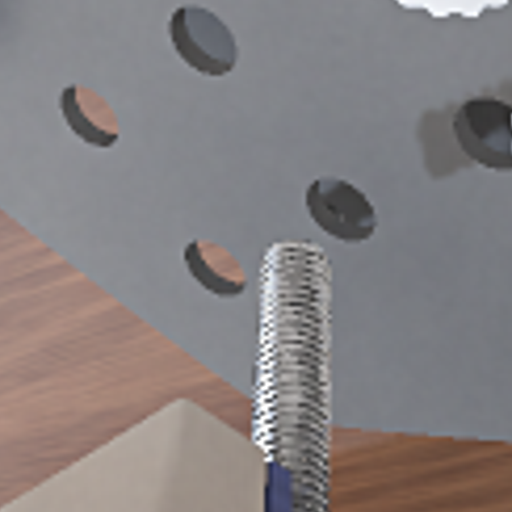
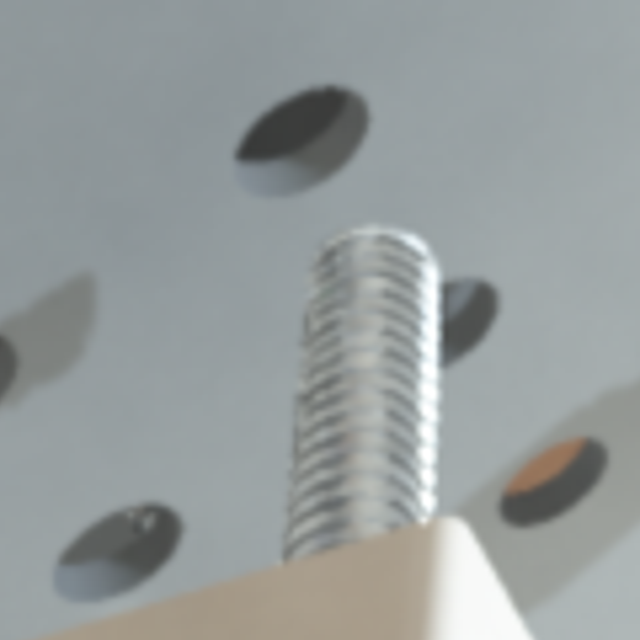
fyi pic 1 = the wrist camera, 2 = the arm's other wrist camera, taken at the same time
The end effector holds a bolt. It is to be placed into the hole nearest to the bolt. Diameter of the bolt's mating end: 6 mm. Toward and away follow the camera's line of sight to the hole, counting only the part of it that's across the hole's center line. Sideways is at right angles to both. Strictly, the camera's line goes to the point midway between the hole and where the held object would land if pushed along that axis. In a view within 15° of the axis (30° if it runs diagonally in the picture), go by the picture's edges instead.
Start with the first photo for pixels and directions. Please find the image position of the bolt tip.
(294, 263)
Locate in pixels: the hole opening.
(340, 210)
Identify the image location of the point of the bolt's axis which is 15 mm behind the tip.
(291, 390)
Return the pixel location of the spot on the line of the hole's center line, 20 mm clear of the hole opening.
(221, 351)
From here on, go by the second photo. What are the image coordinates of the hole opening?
(302, 142)
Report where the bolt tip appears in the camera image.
(374, 272)
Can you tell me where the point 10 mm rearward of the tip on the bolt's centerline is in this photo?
(362, 447)
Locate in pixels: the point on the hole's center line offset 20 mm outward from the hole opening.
(491, 491)
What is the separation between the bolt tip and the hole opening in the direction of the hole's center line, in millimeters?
8.0 mm
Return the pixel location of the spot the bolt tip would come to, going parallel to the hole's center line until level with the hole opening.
(303, 143)
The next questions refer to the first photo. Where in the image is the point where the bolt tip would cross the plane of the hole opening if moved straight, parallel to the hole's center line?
(339, 209)
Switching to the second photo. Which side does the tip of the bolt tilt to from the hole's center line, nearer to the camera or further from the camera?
Further
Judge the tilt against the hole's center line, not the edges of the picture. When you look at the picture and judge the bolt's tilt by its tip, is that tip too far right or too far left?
The tip is too far right.
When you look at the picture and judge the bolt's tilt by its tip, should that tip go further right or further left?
The tip should go further left.
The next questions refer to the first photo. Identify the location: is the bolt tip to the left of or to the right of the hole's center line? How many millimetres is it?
Left, 0.1 mm
